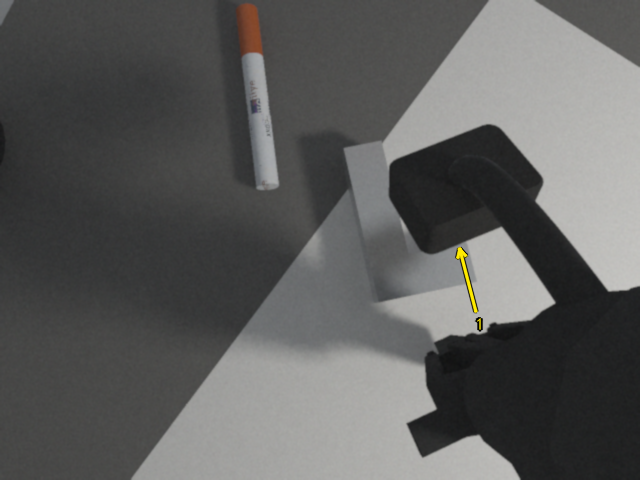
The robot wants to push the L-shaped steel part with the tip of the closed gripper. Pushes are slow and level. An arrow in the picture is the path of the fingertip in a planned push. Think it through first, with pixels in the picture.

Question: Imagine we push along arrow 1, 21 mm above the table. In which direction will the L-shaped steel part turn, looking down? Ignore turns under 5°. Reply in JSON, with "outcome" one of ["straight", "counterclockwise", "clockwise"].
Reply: Center of mass: (393, 235)
Path: (475, 311) to (459, 249)
Looking along the push, its line passes 40 mm right of the center of mass.
Pushing on the right turns it counterclockwise.
Answer: {"outcome": "counterclockwise"}
